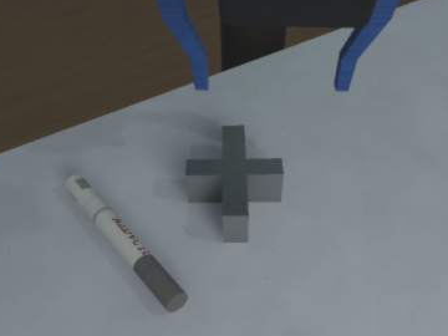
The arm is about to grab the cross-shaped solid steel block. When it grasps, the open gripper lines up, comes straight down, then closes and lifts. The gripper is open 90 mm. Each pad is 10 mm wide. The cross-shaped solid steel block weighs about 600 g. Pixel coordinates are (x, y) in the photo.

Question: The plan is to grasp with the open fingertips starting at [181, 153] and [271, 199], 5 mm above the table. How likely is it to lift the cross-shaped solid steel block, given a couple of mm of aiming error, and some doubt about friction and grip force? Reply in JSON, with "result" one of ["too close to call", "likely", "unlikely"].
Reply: {"result": "too close to call"}
